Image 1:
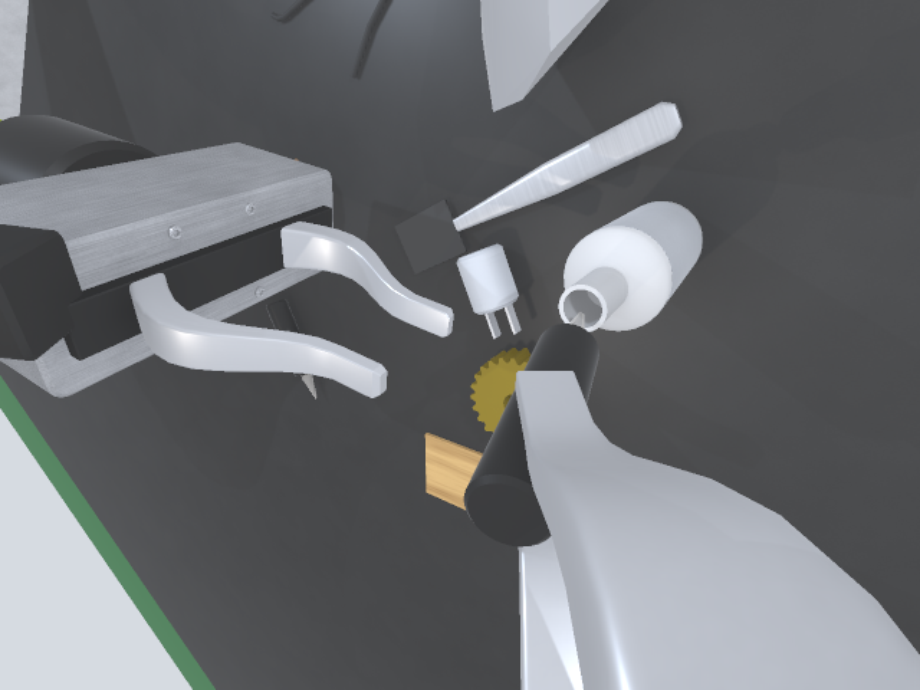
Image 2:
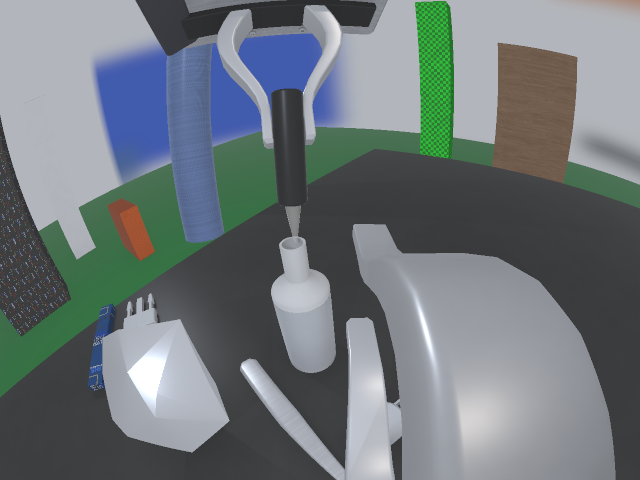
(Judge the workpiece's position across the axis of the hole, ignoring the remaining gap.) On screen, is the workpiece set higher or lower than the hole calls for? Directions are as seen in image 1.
lower
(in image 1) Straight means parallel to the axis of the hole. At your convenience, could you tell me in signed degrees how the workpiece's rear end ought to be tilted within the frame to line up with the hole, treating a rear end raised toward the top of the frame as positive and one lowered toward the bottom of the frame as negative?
+5°
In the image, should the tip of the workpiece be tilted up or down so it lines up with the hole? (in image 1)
down
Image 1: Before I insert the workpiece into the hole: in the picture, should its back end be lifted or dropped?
Lifted
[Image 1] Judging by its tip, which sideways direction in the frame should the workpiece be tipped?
Right
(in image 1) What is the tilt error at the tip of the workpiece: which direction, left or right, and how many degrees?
Left, 11°
